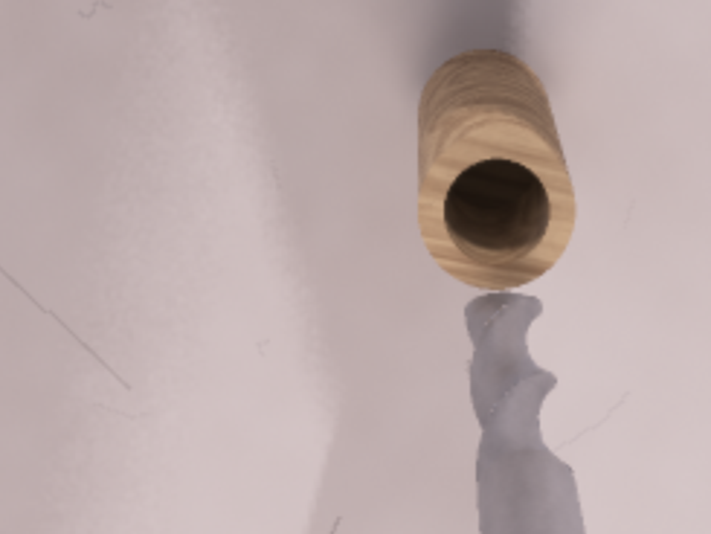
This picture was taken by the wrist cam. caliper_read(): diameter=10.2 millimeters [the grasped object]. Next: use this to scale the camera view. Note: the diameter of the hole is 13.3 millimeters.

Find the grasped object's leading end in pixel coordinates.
(503, 309)
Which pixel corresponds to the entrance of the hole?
(496, 212)
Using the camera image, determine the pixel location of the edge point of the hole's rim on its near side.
(489, 158)
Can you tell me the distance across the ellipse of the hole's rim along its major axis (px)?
107
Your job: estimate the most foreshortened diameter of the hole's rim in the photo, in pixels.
105
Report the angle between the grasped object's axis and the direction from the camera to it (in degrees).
19
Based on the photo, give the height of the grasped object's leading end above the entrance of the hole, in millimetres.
0.2
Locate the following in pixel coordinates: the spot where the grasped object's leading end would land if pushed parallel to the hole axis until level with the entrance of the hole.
(503, 308)
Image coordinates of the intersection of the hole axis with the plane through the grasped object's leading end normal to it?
(496, 212)
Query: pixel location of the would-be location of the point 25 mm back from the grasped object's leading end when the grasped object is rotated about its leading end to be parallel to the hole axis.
(513, 381)
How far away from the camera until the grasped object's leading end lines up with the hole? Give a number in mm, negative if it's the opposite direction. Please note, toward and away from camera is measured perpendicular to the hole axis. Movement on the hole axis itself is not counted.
-12.4
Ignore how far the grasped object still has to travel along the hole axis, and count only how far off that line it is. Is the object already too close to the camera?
No
